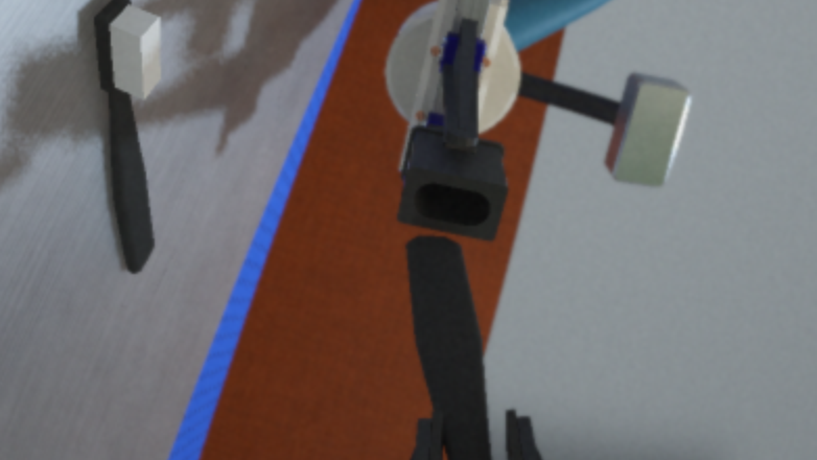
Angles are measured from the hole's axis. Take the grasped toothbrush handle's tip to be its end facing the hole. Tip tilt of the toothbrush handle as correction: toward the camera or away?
As correction, the tip should be tilted 8° away from the camera.

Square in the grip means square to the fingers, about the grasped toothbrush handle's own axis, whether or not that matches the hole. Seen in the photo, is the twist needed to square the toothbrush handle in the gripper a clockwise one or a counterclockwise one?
It's a counterclockwise twist.

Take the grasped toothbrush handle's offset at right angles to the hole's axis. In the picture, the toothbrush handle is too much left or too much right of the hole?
Too much left

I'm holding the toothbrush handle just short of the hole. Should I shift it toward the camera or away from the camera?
I should shift it toward the camera.

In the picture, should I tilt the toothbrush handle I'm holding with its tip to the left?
No

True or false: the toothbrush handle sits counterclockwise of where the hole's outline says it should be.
True.
